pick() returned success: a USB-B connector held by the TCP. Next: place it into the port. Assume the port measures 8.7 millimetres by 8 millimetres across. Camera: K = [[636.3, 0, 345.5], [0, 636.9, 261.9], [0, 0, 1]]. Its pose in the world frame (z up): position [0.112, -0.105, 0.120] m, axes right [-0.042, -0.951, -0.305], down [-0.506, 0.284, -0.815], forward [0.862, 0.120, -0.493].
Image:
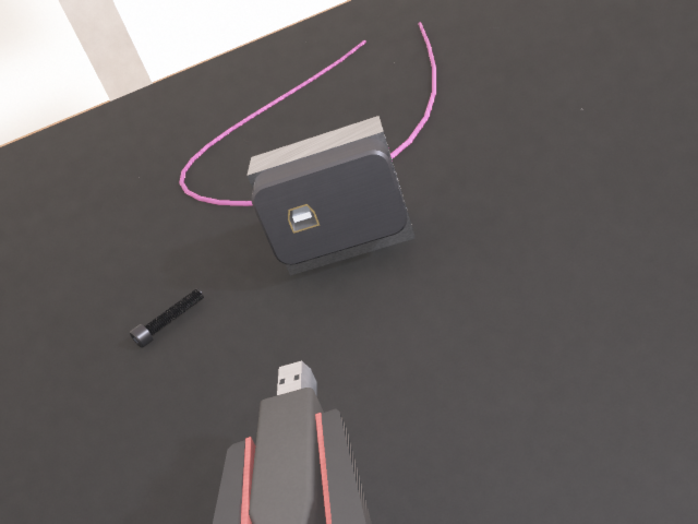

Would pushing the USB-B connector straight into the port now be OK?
Yes. It's lined up and straight, so slide it straight in.
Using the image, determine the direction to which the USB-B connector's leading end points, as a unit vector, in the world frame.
[1.00, 0.00, 0.00]
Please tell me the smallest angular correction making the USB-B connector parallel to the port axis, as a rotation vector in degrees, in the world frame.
[0, 0, 0]
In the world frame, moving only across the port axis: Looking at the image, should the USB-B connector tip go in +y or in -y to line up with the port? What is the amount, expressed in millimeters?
0.1 mm -y
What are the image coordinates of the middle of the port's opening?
(302, 218)
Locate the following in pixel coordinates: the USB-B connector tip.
(295, 374)
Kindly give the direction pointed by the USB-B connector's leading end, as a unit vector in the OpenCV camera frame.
[-0.04, -0.50, 0.86]
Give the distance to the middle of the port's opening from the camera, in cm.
22.3 cm
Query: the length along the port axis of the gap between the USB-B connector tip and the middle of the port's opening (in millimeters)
82.9
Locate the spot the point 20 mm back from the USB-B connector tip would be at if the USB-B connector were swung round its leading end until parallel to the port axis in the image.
(293, 437)
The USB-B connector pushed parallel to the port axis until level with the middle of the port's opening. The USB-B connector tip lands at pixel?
(301, 218)
